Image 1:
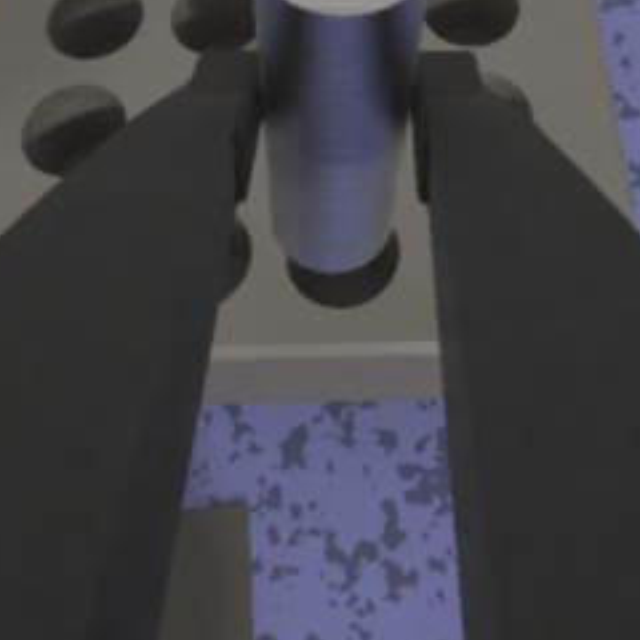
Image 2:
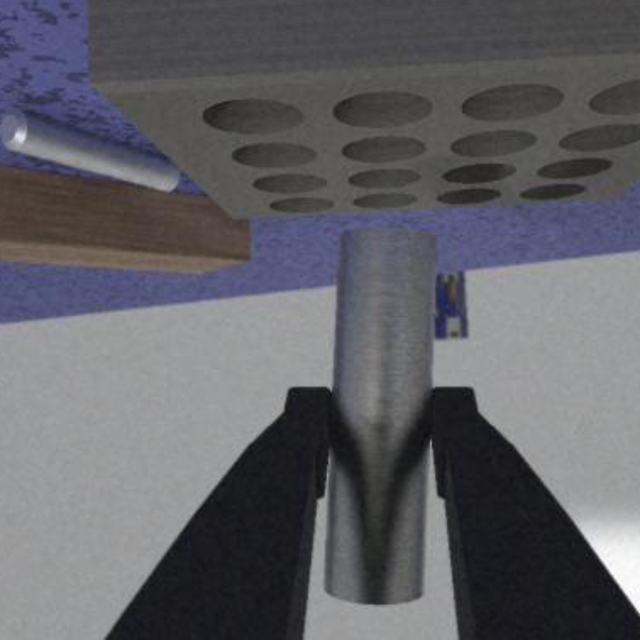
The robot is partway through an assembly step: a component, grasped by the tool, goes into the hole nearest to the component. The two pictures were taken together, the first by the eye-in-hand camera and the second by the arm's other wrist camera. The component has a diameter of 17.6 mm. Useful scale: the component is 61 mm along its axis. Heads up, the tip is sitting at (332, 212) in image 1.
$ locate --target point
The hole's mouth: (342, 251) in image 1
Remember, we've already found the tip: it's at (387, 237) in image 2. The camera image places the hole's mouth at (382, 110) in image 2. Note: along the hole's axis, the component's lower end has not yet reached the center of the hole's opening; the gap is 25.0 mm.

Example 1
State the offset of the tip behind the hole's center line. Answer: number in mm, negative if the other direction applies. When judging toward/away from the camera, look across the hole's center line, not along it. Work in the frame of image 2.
-5
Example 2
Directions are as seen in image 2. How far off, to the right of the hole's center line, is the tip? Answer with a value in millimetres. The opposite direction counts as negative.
0
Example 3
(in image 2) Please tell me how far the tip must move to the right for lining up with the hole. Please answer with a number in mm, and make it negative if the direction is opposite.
0
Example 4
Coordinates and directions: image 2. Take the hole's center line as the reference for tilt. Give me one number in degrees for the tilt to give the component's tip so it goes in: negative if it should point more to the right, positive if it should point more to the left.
+5.1°
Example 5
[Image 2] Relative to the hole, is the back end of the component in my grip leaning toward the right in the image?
No
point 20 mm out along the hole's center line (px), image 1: (333, 197)
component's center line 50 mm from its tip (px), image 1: (339, 7)
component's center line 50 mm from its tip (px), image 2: (377, 522)
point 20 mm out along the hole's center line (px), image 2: (388, 215)
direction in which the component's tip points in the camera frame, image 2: [0.04, -1.00, 0.08]
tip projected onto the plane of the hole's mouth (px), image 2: (380, 101)
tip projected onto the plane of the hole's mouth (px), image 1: (343, 279)
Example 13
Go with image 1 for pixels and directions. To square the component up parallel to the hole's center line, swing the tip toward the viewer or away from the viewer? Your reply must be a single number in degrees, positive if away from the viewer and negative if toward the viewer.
-1.3
